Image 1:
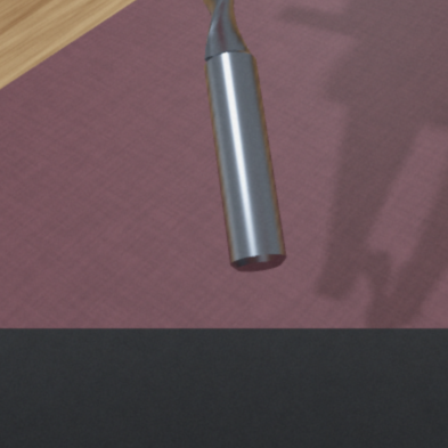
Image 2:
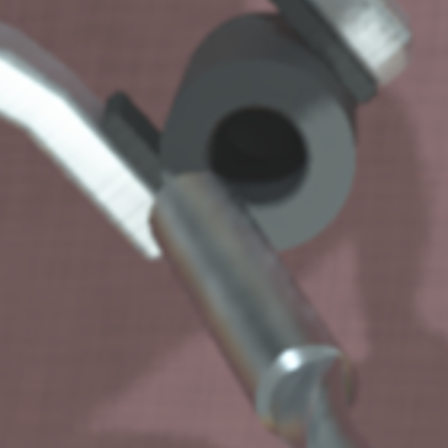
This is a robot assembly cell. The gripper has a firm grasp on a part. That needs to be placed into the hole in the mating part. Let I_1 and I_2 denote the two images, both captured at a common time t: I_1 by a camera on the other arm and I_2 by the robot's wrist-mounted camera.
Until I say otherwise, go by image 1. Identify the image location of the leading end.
(259, 266)

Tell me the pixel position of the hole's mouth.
(224, 349)

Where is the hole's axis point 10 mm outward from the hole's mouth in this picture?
(224, 279)

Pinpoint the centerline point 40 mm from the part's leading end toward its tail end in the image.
(222, 8)

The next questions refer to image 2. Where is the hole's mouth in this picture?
(257, 157)

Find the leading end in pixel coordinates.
(191, 212)

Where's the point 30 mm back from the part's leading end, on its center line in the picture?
(305, 390)

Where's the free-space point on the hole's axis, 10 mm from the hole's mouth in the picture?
(251, 186)

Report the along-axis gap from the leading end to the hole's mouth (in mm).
12.1 mm

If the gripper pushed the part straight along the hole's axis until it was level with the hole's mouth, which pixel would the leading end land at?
(202, 176)

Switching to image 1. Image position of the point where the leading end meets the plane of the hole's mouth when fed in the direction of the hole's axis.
(259, 353)

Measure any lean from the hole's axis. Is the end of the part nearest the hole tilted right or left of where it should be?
right

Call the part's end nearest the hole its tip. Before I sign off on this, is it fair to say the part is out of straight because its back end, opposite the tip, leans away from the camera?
Yes

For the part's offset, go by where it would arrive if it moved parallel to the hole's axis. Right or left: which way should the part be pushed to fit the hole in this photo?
It should be pushed to the left.

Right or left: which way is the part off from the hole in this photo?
It's off to the right.

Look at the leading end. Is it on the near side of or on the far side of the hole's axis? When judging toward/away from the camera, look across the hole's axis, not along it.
near side

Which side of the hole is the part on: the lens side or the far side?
the lens side

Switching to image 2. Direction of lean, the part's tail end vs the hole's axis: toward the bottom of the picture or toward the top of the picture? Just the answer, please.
down

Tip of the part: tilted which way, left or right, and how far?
19° to the left

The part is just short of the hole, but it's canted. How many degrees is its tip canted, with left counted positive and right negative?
+19°
